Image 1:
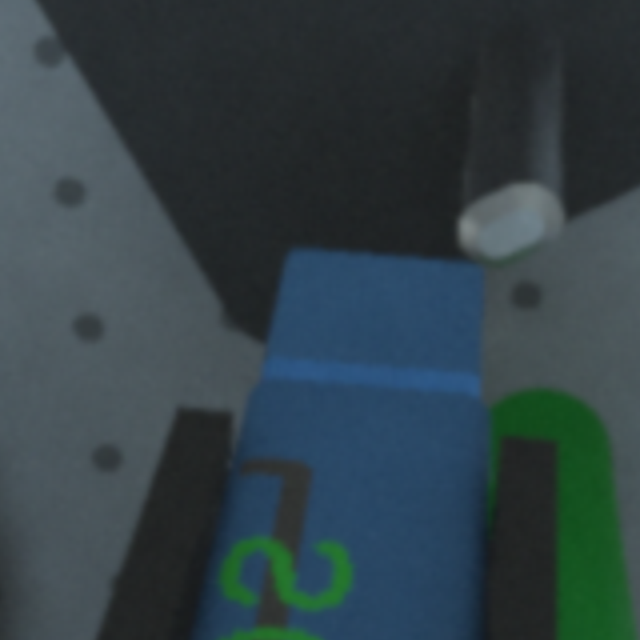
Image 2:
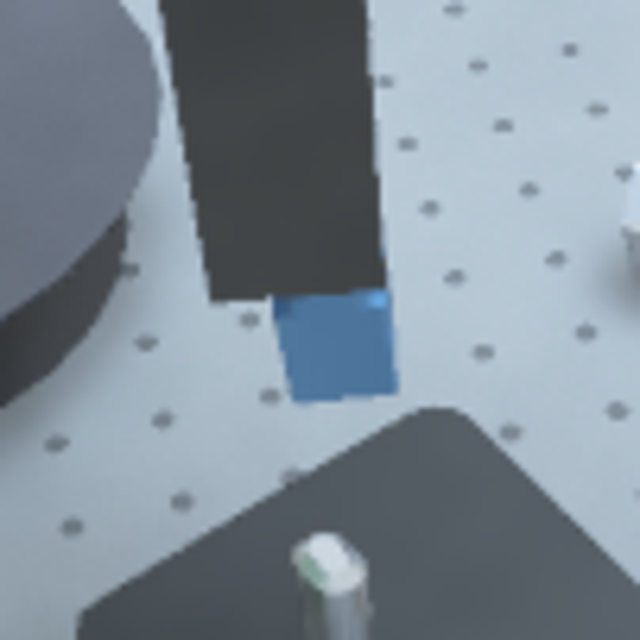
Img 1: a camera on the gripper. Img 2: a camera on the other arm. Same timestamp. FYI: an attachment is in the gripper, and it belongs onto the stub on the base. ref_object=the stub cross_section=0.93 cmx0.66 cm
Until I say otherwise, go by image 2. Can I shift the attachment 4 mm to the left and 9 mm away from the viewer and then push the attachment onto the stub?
No. That move goes the wrong way. Tilt the attachment's tail end 3 degrees to the right, pivoting on its leading end. Roll it 33 degrees anticlockwise, as seen from its tail end. Shift the attachment 4 mm to the left and 9 mm toward the viewer. Then push it straight on.
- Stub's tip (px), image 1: (510, 233)
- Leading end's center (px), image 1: (380, 324)
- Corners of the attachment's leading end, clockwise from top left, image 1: (288, 245), (485, 262), (470, 401), (277, 386)
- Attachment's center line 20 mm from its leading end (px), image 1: (359, 492)
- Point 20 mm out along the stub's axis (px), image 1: (505, 349)
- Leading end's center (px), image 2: (342, 351)
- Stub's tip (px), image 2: (328, 554)
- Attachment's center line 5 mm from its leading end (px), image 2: (337, 321)
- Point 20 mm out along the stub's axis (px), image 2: (315, 446)
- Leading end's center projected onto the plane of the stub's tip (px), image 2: (357, 488)
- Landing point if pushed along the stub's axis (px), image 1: (405, 184)
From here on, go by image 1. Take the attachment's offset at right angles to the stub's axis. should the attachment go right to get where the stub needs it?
yes
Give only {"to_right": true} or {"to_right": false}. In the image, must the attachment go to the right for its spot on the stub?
{"to_right": true}
